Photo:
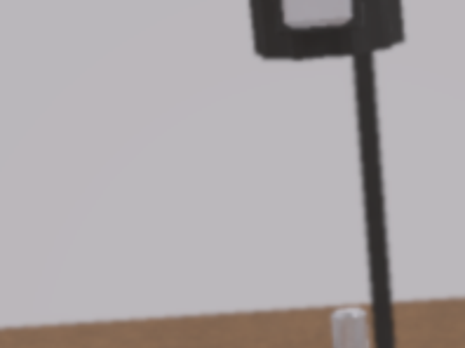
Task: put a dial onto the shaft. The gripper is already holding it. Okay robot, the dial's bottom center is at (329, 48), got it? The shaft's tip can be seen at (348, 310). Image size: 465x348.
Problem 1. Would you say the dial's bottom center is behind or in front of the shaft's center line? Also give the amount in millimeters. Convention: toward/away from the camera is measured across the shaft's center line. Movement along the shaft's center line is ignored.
Hard to tell from this view: somewhere between 10.0 mm in front and 1.0 mm behind. I'd look again from closer, or from another side.
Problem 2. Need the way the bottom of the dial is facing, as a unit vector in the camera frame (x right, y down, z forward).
[0.10, 0.95, 0.29]
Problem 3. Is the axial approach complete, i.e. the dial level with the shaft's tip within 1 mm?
no
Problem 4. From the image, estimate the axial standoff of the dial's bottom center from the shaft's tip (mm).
47.7 mm
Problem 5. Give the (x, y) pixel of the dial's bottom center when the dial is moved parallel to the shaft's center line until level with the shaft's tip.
(351, 313)
